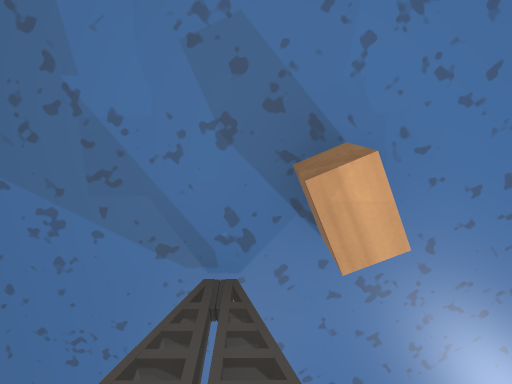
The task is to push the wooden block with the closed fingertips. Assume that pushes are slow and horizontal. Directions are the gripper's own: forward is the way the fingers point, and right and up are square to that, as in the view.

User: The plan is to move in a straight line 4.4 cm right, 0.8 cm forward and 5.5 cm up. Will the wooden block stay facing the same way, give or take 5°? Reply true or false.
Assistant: false

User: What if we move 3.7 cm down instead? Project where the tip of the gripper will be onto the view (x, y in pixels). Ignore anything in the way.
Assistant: (225, 352)
